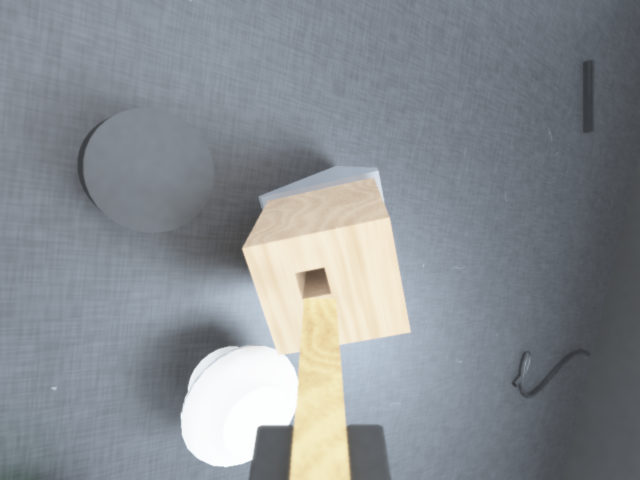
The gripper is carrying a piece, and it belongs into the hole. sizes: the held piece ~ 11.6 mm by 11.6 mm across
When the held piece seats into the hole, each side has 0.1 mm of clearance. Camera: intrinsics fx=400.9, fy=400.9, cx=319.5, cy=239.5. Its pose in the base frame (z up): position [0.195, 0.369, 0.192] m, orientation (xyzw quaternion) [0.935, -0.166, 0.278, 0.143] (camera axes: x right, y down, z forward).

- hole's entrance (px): (313, 283)
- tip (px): (320, 312)
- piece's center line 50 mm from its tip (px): (320, 414)
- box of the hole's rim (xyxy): [294, 267, 331, 299]
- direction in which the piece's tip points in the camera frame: [0.00, -0.34, 0.94]
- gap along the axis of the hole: 11 mm
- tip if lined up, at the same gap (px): (311, 297)
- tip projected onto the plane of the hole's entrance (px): (320, 297)

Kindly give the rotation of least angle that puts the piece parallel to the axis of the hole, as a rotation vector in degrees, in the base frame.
[1, -2, 1]

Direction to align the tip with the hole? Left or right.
left

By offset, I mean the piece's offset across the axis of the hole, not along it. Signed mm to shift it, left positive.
3 mm

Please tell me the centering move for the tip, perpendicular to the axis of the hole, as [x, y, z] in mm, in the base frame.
[-1.2, 6.8, -0.9]

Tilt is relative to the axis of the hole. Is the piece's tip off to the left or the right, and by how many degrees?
The left, 2°

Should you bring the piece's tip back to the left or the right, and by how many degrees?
The right, 2°

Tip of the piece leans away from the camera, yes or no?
Yes

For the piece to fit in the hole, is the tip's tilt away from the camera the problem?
Yes

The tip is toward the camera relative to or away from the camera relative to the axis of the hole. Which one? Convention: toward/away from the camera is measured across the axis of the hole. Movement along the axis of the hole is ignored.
away

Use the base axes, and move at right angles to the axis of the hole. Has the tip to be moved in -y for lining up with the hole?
no

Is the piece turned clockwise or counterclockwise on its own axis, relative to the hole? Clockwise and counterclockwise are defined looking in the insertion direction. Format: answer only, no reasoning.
clockwise

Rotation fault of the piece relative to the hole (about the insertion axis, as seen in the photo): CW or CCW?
CW

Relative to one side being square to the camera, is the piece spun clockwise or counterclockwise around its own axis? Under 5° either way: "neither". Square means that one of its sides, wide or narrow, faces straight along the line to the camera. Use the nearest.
neither
